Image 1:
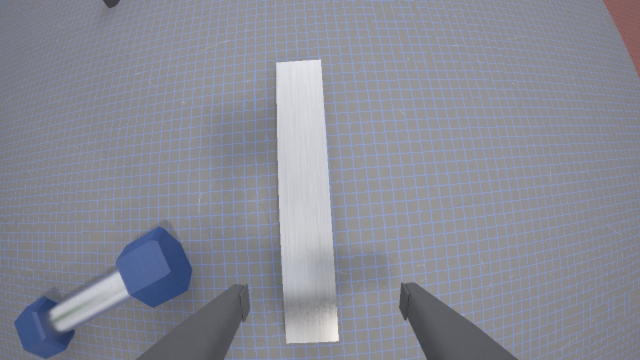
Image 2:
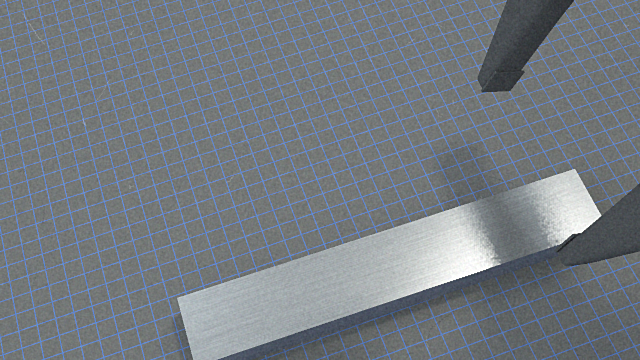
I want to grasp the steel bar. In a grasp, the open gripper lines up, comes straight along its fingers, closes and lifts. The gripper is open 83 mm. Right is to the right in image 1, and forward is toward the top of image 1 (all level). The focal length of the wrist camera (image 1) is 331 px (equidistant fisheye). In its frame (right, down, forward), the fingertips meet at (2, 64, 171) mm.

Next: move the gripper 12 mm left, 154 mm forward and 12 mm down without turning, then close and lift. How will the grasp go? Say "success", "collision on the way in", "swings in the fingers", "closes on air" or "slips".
closes on air

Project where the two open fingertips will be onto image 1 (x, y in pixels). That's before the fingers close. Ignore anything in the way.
(247, 60) and (367, 58)

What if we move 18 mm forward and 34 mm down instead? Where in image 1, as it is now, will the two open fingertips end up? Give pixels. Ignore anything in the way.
(260, 262) and (388, 261)

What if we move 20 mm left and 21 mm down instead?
(225, 290) and (360, 292)

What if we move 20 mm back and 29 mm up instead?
(236, 345) and (413, 344)

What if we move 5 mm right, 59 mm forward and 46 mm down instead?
(272, 203) and (390, 202)
